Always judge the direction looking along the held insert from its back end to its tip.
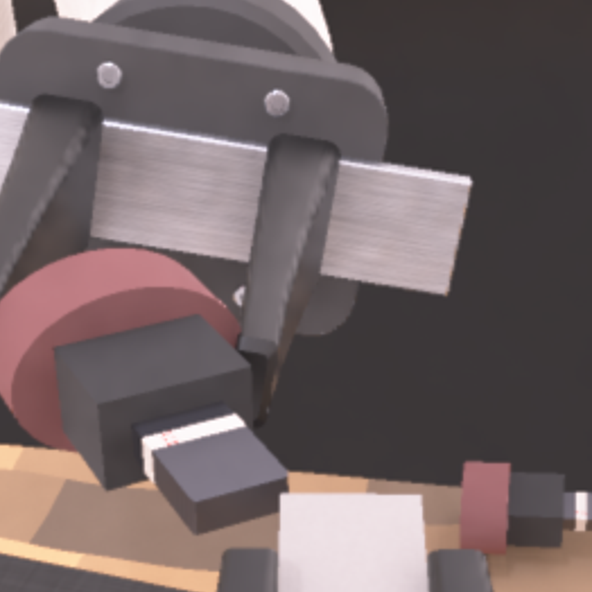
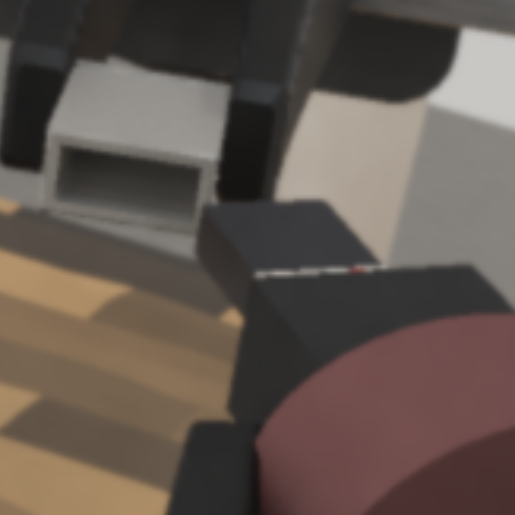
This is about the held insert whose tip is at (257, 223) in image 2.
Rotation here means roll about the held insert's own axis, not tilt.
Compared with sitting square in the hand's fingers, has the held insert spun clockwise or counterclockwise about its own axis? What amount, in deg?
Clockwise, 11.6 deg

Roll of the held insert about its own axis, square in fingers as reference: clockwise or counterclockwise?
Clockwise
